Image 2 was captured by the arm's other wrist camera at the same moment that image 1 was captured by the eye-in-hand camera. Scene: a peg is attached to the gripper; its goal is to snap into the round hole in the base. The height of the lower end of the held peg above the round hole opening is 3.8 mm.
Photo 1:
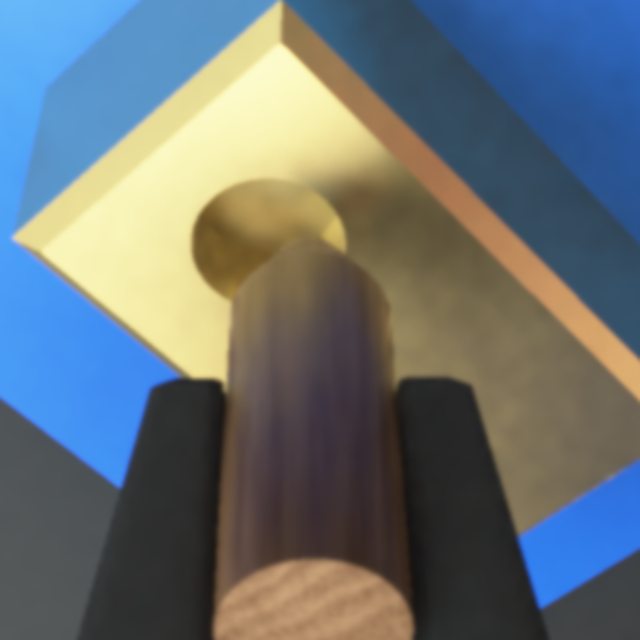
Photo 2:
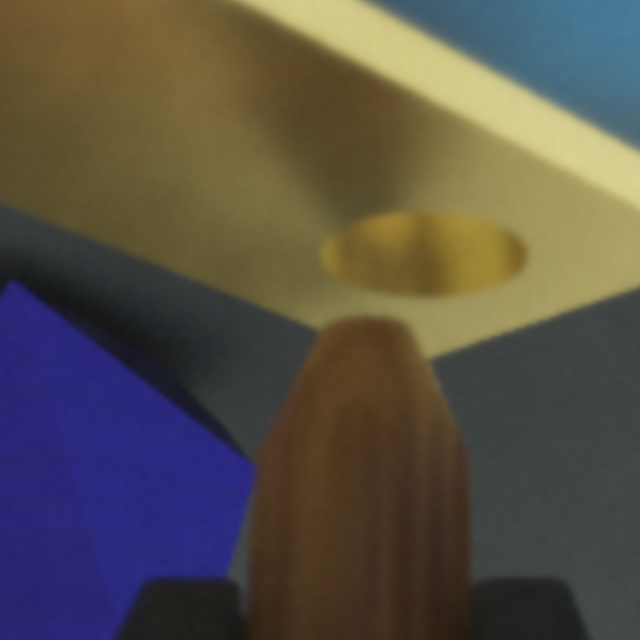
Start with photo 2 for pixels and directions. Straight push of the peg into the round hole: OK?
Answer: No. Shift the peg 3 mm to the right and 1 mm nearer to the camera. Then push it straight in.
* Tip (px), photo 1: [309, 266]
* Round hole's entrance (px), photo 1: [267, 246]
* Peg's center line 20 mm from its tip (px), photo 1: [311, 450]
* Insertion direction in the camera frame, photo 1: [0.00, -0.67, 0.74]
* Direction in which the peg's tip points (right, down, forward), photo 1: [0.00, -0.67, 0.74]
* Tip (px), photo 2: [368, 333]
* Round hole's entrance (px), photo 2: [425, 257]
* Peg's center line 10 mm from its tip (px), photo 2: [361, 536]
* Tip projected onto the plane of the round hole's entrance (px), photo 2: [370, 262]
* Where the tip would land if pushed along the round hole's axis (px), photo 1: [309, 236]
